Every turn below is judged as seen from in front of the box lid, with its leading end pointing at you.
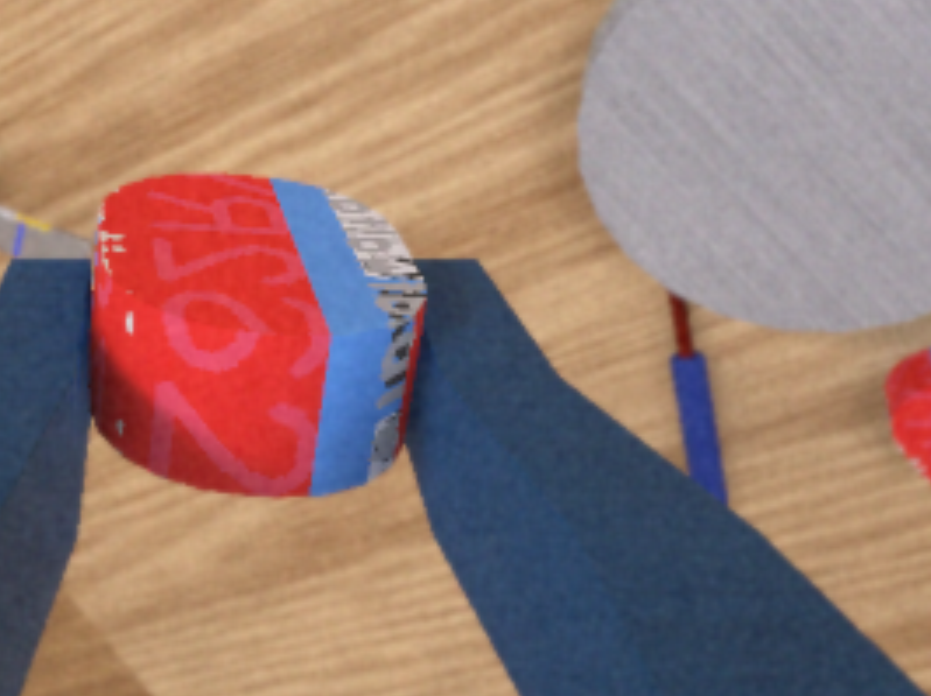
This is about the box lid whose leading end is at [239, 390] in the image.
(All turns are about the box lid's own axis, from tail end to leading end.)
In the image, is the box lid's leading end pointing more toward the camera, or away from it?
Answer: away
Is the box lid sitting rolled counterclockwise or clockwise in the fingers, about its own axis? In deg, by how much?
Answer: clockwise, 4°
